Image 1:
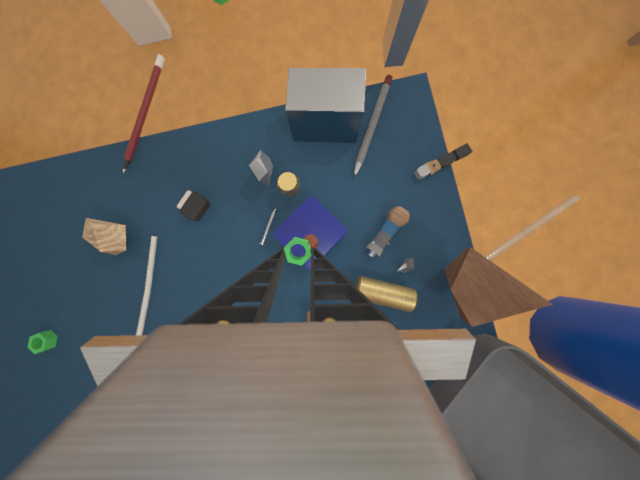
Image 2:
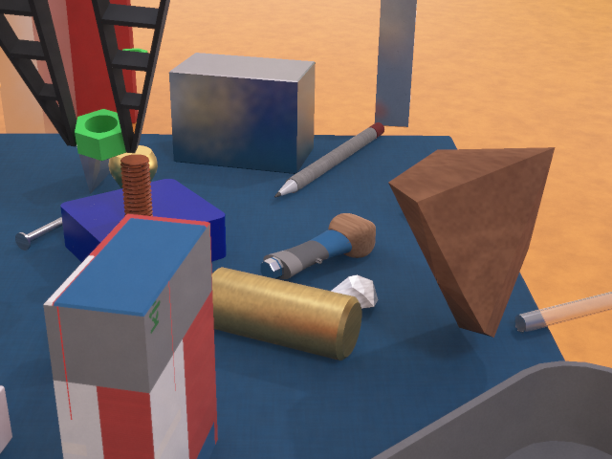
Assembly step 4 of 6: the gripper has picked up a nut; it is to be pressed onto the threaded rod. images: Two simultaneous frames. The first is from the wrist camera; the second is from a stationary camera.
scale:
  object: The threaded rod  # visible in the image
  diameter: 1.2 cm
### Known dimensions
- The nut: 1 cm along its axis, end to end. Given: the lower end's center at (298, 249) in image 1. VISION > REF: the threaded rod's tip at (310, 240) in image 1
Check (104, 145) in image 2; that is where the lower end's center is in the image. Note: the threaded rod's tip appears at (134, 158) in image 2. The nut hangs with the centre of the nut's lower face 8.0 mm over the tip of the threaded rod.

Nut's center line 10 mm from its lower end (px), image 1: (297, 252)
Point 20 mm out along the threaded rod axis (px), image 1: (308, 238)
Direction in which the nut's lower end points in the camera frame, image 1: [0.00, -0.15, 0.99]
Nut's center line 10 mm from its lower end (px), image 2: (101, 124)
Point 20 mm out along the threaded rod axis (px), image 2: (131, 112)
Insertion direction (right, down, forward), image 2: [-0.01, 0.90, 0.43]
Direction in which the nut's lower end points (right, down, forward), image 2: [-0.03, 0.77, 0.64]
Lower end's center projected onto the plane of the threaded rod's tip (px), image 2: (105, 164)
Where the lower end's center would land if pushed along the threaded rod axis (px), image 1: (299, 250)

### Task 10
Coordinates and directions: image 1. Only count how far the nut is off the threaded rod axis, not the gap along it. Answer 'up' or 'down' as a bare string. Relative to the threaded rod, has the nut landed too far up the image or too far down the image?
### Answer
down

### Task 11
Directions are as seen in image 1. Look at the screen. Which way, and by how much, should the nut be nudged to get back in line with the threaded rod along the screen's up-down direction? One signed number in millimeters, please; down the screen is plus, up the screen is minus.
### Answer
-8.0 mm

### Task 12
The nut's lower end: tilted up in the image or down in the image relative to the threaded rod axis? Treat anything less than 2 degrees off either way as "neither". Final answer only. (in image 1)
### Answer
Up

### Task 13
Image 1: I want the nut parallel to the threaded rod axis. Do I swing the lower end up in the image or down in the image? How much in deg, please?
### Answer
Down, 14 degrees

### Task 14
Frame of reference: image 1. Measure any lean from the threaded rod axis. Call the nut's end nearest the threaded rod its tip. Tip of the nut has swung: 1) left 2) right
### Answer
1

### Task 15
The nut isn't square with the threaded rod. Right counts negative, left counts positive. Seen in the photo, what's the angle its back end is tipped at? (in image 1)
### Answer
-3°
